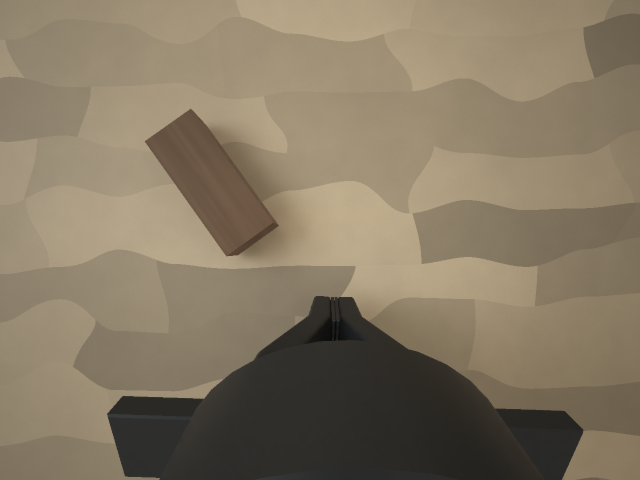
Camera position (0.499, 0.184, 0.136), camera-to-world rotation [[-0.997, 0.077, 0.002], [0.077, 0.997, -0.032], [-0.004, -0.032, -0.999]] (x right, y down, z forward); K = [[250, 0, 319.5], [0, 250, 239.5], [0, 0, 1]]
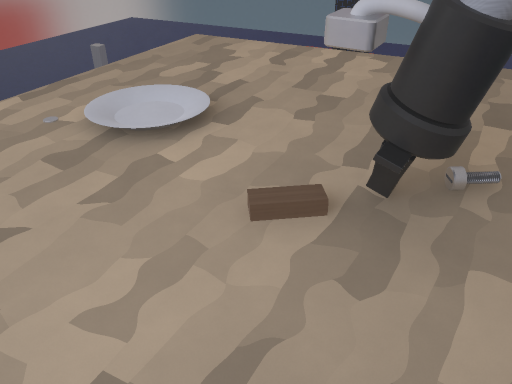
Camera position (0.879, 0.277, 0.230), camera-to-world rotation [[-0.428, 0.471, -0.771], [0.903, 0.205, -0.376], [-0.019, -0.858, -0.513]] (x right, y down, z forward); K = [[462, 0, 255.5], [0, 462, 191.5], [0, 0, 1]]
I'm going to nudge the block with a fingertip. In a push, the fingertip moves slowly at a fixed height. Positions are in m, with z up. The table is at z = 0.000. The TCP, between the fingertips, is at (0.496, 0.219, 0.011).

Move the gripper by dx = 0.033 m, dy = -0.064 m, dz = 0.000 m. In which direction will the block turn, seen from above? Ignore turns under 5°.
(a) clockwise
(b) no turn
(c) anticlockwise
c

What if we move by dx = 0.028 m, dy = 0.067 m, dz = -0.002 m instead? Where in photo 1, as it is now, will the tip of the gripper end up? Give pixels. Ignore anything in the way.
(288, 455)

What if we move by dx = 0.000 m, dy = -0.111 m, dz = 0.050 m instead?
(312, 1)

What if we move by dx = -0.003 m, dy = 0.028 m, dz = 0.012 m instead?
(345, 387)

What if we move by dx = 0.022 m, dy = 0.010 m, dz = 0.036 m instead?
(277, 380)
